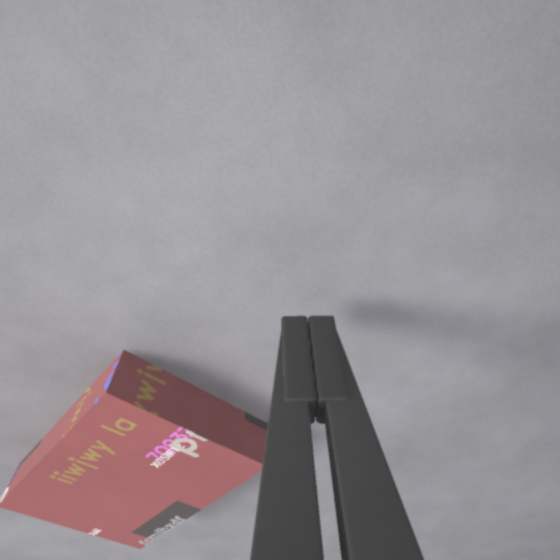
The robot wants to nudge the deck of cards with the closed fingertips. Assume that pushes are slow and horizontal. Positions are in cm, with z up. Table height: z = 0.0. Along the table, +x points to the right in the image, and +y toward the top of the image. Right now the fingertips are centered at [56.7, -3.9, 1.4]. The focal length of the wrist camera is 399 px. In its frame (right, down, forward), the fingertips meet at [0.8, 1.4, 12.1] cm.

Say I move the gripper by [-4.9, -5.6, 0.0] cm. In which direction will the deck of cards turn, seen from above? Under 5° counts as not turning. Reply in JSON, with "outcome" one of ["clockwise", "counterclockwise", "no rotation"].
{"outcome": "no rotation"}

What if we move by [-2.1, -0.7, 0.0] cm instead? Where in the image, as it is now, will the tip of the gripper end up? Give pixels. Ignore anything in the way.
[240, 344]

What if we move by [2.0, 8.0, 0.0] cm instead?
[427, 12]

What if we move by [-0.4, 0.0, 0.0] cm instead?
[293, 327]

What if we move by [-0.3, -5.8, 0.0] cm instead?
[294, 439]

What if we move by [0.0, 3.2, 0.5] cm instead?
[313, 243]

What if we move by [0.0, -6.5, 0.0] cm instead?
[300, 449]
